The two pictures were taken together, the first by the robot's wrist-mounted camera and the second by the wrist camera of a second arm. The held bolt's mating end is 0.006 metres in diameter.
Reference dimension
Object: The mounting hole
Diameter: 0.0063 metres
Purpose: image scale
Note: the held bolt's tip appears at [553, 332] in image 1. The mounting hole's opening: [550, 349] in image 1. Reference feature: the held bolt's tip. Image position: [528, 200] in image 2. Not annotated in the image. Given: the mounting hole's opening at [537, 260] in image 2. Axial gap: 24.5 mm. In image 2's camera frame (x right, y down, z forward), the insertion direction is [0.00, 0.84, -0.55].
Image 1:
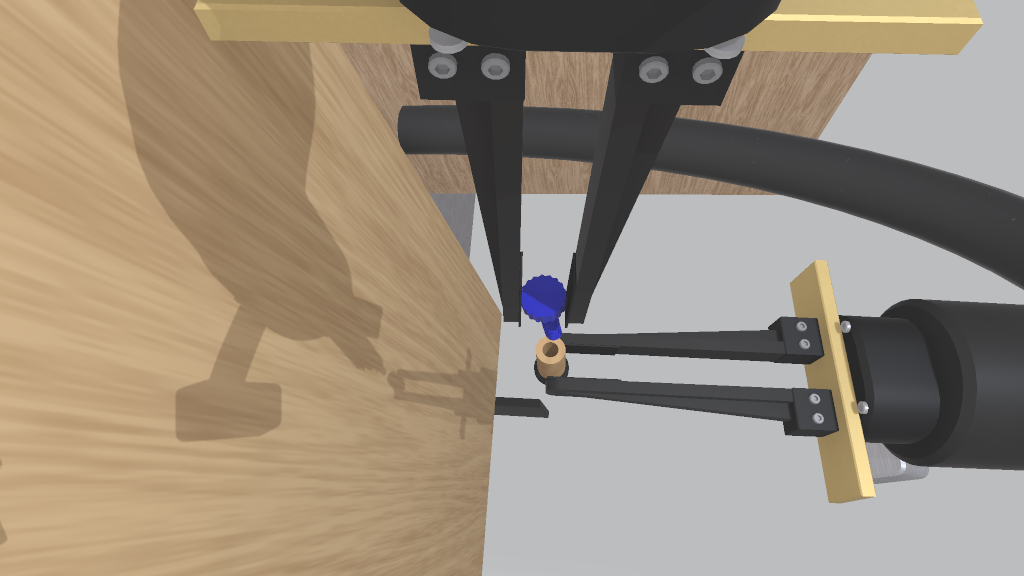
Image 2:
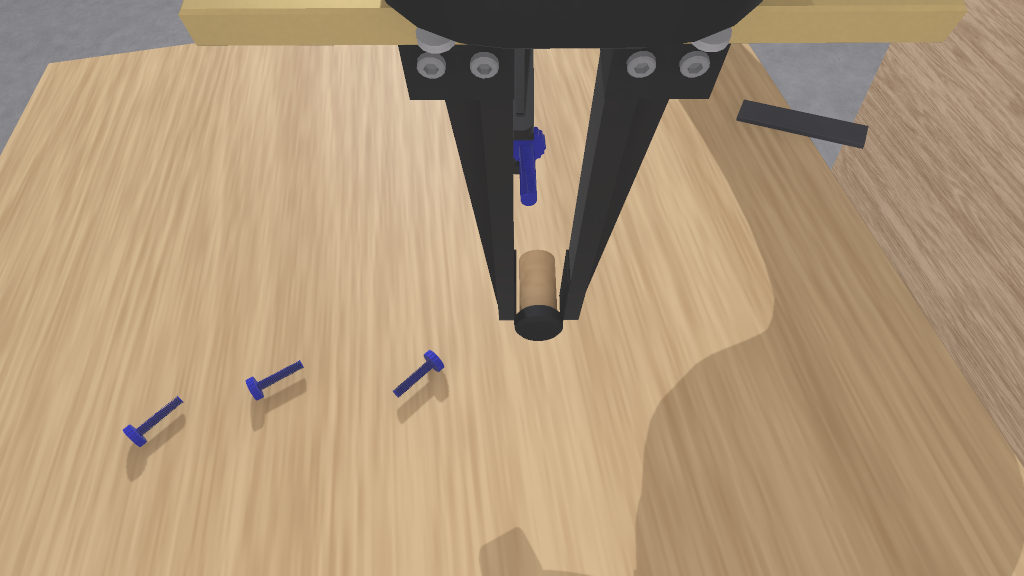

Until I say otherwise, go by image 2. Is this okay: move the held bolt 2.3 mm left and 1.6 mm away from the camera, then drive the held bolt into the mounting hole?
No. That move goes the wrong way. Swing the held bolt's tail end 5 degrees toward the camera, pivoting on its leading end. Shift the held bolt 2.3 mm right and 1.6 mm away from the camera. Then guide it straight in.
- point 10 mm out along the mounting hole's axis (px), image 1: [550, 340]
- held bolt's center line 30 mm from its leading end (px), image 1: [543, 299]
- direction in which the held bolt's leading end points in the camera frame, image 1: [0.16, 0.41, 0.90]
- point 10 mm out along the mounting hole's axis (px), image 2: [536, 236]
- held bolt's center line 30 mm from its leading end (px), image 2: [526, 144]
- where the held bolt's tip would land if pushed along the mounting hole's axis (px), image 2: [529, 257]
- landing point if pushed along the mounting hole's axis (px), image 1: [554, 355]
